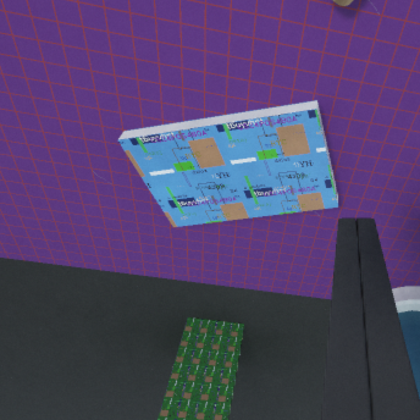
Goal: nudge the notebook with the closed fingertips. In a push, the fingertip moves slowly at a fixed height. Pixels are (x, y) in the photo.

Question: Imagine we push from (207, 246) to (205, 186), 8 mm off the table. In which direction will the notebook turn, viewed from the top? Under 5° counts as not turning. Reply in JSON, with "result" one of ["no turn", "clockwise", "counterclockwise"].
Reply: {"result": "clockwise"}
